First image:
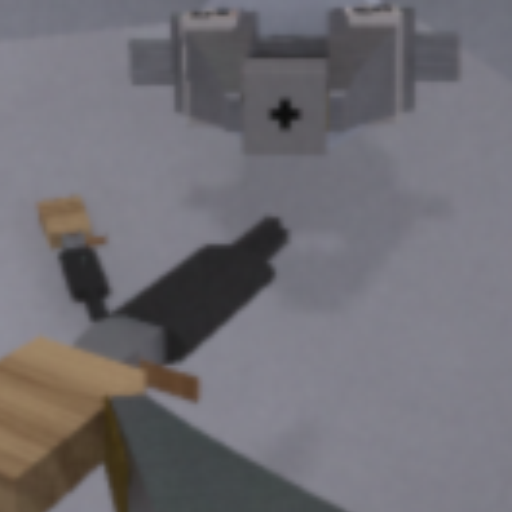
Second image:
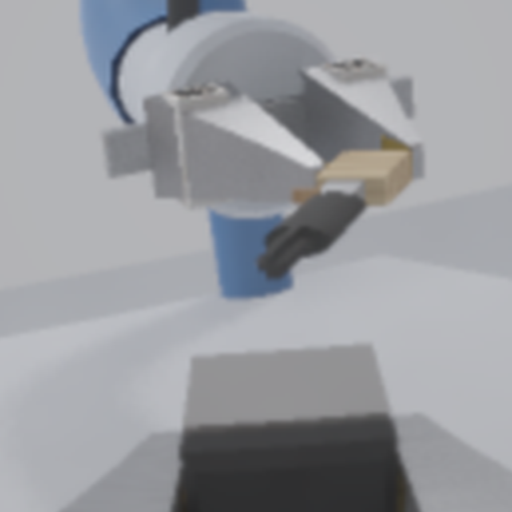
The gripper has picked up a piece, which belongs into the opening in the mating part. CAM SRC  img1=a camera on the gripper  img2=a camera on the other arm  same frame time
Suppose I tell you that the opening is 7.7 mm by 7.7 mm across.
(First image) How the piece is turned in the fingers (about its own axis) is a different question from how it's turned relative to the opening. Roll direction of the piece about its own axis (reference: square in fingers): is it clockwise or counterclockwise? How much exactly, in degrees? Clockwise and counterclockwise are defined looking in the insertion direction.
counterclockwise, 2°
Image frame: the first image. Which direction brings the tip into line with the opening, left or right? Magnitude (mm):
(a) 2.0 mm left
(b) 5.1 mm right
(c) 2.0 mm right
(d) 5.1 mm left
a
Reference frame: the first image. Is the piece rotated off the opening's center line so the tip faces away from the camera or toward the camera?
toward
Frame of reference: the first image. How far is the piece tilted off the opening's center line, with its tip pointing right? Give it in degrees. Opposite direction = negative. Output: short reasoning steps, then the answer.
Tip at (276, 230)
50 mm back along its center line: (119, 356)
If it were straight, that would be at (252, 370)
The difference has a component of 135.0 px left
At about 7.37 px/mm, that's 135.0 / 7.37 = 18.3 mm
Its back end leans asin(18.3 / 50) = 21° that way, so its tip points right
So: 21
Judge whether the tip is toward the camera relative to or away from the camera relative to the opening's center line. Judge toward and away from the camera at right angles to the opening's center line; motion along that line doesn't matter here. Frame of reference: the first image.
away
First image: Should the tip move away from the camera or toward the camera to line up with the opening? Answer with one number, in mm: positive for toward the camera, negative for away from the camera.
3.8
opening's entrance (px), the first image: (285, 114)
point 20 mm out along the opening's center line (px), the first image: (281, 136)
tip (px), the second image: (268, 267)
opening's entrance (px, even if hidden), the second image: (287, 425)
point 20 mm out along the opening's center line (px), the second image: (282, 355)
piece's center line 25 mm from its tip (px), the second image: (310, 229)
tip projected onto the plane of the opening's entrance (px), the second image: (278, 453)
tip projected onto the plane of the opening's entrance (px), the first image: (290, 130)
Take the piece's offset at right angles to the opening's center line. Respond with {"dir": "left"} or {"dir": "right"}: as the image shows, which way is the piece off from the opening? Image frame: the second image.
{"dir": "left"}
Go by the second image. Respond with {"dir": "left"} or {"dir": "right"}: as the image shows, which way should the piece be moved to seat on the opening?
{"dir": "right"}
